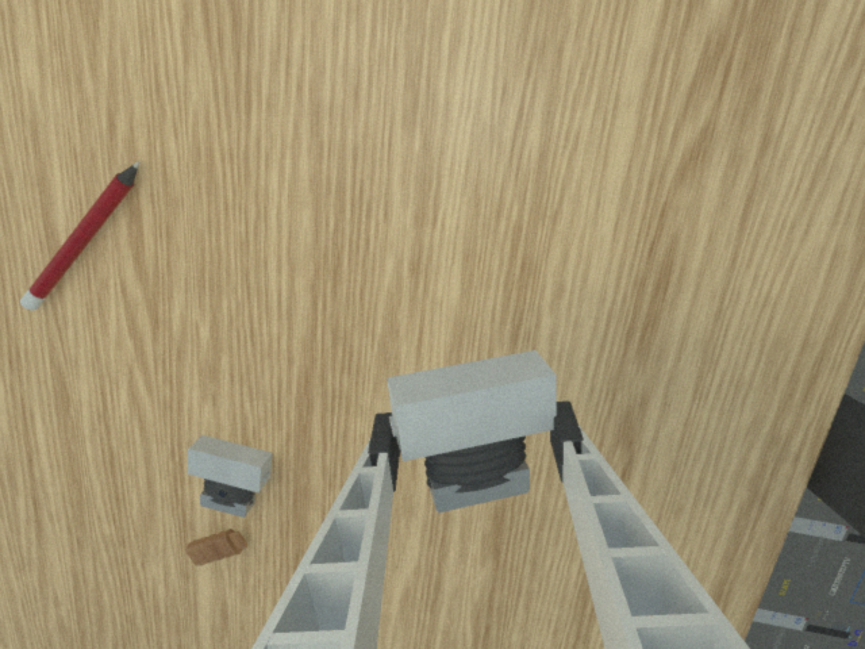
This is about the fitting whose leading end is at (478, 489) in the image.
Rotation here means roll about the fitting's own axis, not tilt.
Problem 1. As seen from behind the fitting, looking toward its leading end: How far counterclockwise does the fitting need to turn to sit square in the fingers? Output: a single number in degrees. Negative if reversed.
-13
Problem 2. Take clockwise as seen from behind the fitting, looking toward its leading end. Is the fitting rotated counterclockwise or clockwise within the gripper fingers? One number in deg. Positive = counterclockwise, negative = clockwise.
13
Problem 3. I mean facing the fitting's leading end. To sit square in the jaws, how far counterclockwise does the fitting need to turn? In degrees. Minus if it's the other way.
13
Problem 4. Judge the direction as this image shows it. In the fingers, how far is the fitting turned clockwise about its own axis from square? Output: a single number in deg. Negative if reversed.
-13
